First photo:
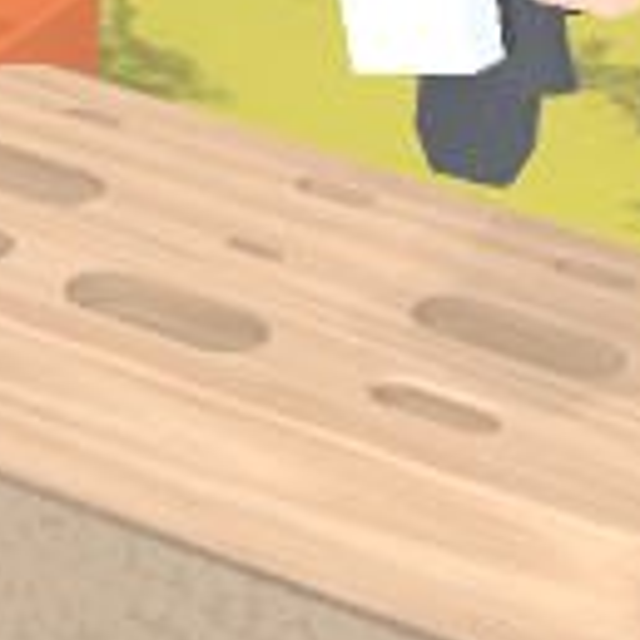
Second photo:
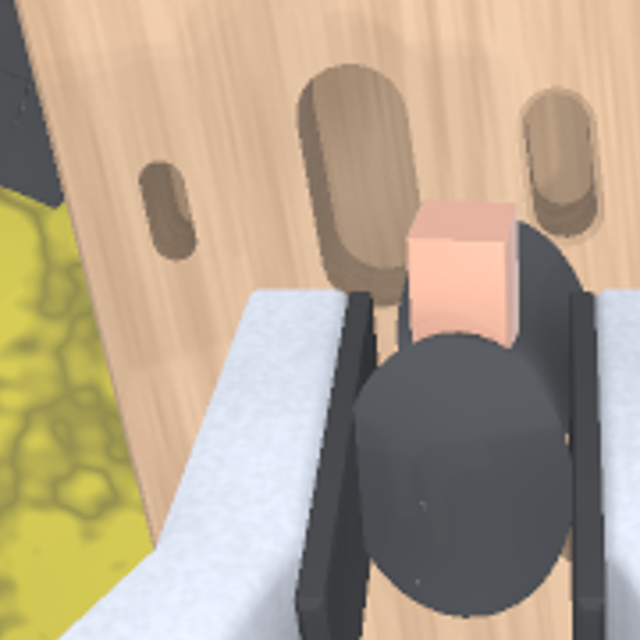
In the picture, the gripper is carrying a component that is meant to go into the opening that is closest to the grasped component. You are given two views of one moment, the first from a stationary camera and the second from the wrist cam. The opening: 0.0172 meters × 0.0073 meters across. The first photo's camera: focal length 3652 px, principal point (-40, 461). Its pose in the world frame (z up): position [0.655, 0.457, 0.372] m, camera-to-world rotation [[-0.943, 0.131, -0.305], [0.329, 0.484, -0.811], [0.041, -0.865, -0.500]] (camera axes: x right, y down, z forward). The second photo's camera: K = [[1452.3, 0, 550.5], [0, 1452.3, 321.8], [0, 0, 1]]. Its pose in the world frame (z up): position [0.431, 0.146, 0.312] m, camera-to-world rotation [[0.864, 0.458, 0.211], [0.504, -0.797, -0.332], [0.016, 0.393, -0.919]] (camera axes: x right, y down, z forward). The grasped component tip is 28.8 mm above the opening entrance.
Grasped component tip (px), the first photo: (470, 175)
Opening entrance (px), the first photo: (436, 403)
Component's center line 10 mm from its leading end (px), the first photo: (478, 96)
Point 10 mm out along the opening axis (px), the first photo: (444, 332)
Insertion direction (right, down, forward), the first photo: [-0.04, 0.87, 0.50]
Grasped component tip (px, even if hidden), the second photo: (513, 279)
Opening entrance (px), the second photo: (561, 169)
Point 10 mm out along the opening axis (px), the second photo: (563, 196)
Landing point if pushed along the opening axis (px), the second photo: (515, 187)
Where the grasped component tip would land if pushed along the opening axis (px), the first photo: (445, 383)

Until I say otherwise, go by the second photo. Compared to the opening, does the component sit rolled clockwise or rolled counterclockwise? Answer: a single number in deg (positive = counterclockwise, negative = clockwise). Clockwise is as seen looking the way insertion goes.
-6

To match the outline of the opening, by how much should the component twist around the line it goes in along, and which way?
Anticlockwise, 6°.

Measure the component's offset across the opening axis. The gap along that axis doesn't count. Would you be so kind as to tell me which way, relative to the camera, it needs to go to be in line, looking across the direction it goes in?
Toward the camera

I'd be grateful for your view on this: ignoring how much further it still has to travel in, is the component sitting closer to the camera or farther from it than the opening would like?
farther

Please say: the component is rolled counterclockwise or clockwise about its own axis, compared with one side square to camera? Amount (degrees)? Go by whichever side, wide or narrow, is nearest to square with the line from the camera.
15° counterclockwise

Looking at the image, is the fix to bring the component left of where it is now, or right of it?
The fix is to bring it right.

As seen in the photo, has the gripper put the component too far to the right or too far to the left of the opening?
It has put it too far to the left.

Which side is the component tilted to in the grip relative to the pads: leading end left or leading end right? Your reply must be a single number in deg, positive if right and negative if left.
6

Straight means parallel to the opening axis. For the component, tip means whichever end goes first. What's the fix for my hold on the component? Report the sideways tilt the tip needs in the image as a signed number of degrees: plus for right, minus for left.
-7°

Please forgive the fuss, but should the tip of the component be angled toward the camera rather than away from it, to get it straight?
No

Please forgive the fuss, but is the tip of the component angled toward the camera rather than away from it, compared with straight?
Yes

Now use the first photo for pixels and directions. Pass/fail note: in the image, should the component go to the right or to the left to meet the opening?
To the left
